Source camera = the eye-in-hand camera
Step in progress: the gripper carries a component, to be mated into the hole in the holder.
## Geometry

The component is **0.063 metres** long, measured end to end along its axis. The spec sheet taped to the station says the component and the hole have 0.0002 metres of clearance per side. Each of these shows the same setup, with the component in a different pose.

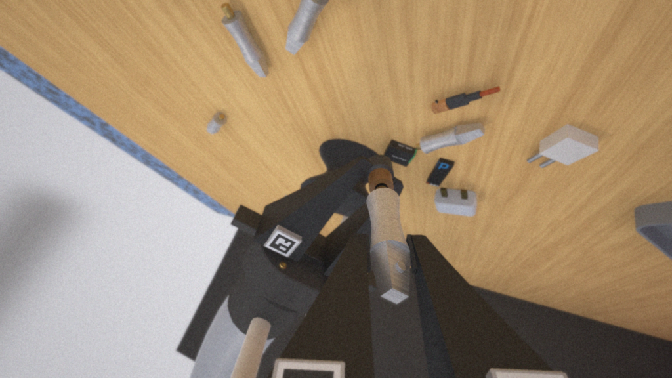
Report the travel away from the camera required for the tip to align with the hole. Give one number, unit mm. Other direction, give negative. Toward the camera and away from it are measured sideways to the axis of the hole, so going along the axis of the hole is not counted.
0.0

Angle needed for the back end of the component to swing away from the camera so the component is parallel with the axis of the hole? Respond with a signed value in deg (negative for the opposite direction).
0

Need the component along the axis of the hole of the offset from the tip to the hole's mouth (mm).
2.2

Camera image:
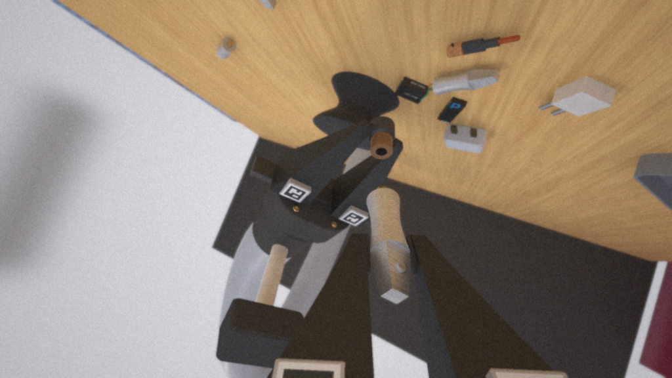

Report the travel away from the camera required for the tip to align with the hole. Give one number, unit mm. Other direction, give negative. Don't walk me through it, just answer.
+1.4

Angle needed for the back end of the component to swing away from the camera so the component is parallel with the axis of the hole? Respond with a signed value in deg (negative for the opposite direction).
+18

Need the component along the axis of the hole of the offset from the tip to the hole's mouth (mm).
29.6

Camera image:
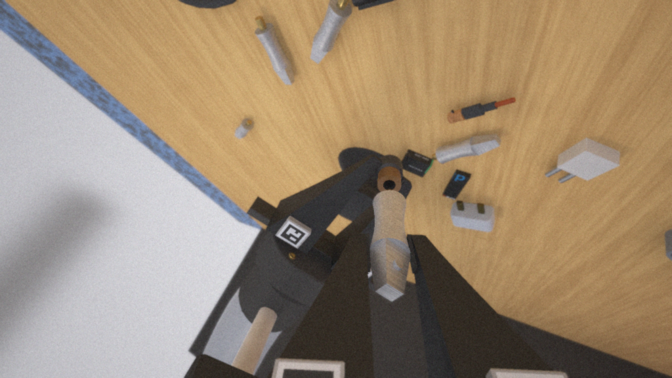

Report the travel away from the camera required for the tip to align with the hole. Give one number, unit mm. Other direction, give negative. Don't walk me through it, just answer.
+0.1

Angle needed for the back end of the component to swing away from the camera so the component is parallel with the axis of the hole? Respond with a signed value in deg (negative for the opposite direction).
0

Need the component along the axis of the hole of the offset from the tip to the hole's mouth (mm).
9.2

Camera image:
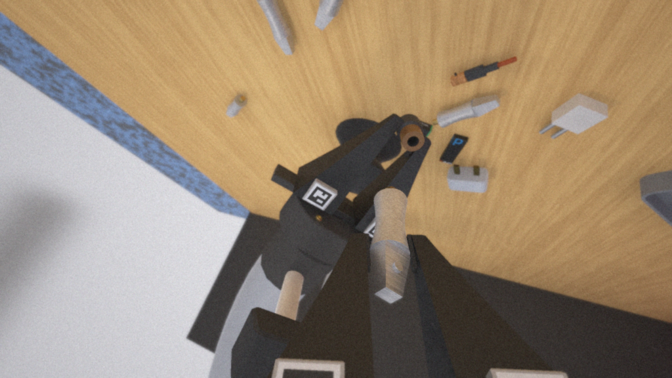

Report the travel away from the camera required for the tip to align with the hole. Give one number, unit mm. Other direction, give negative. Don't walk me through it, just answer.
-7.3

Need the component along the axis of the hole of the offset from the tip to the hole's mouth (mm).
32.8

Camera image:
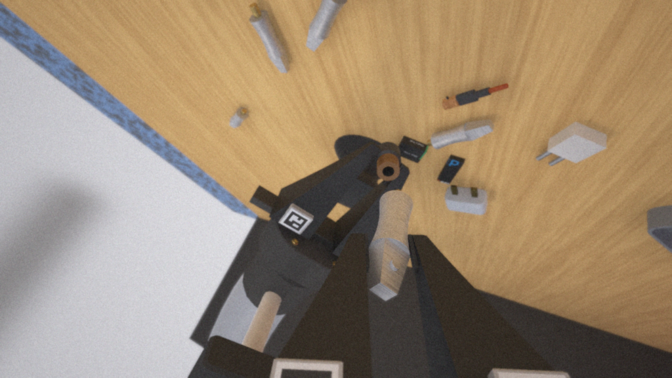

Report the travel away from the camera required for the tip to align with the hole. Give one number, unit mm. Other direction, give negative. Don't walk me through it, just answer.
-2.9

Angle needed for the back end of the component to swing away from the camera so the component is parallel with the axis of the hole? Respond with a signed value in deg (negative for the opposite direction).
+3

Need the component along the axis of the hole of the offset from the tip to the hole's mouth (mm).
19.1

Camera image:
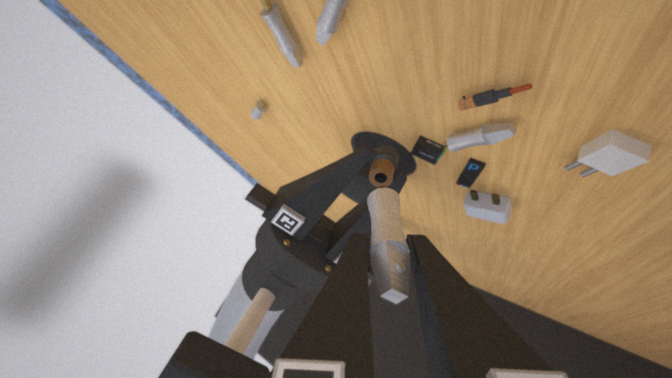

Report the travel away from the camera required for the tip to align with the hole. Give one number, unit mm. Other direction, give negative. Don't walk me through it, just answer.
-2.3

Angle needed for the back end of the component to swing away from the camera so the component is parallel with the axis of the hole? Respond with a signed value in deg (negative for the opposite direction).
+2

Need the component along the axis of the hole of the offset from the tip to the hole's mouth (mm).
7.7

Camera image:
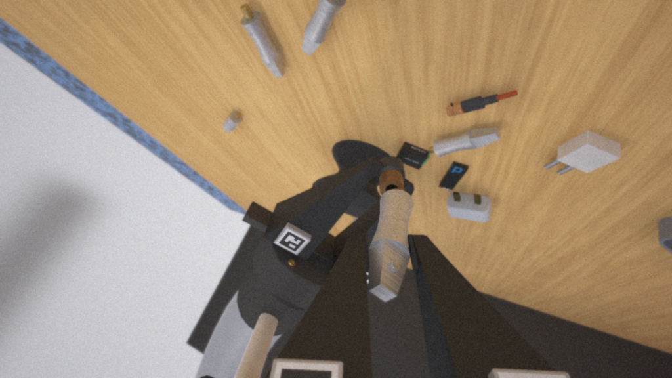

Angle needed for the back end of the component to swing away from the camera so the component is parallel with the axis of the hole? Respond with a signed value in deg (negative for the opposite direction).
+2

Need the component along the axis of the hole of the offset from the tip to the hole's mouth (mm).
2.5

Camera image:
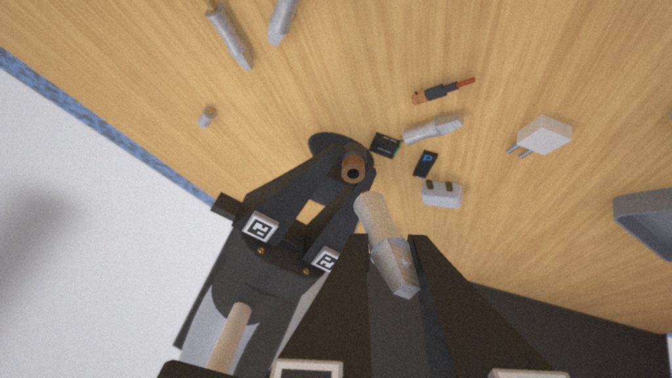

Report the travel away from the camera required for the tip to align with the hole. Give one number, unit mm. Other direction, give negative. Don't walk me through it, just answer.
-6.6

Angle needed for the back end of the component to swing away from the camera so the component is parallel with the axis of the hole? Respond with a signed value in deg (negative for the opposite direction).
+5

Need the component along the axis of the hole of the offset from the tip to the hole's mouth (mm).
11.3
